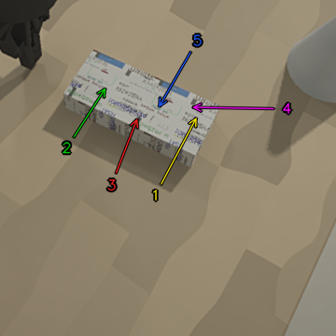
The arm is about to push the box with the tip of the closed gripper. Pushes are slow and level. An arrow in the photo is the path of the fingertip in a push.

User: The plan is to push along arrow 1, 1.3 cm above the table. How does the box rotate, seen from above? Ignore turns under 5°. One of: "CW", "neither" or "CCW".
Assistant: CCW
